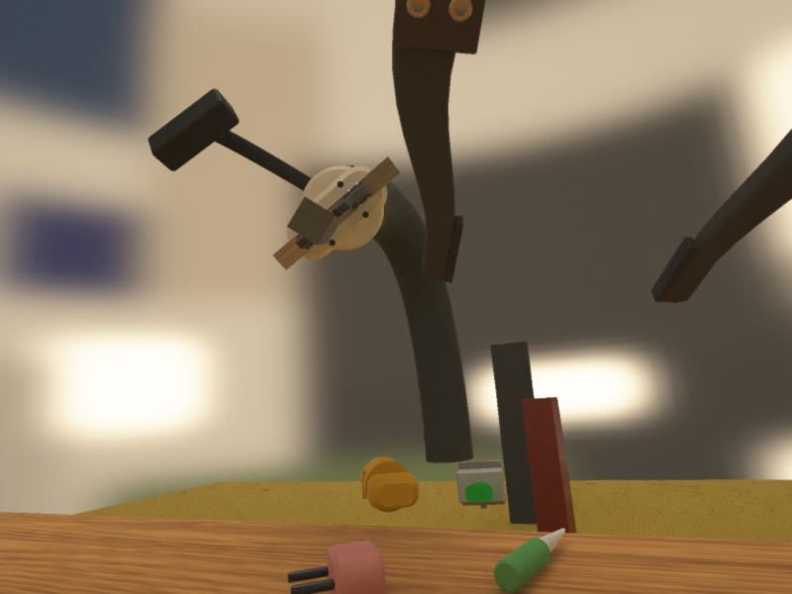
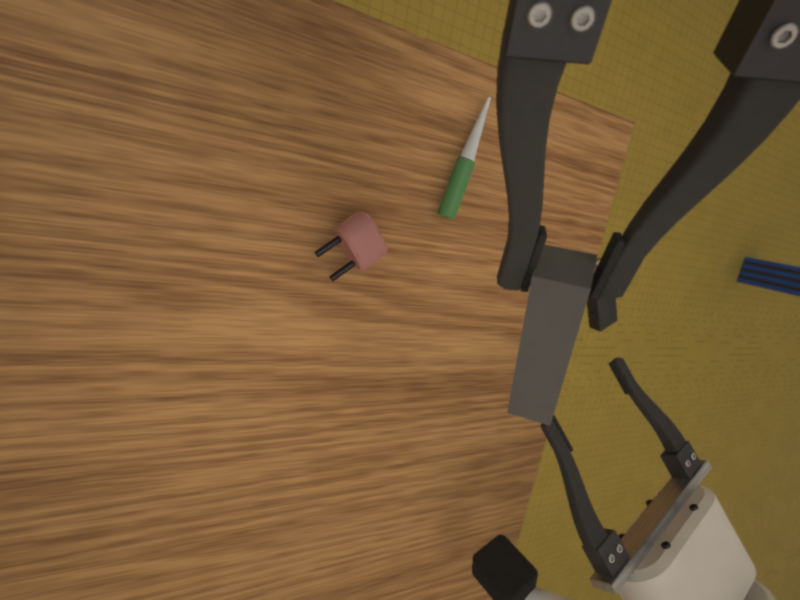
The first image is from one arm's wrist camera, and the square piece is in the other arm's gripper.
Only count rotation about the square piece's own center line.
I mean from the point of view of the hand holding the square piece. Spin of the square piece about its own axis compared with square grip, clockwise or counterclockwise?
clockwise

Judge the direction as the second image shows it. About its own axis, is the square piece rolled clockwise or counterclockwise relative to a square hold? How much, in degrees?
18° clockwise

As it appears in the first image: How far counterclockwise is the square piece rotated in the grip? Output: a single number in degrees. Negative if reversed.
18
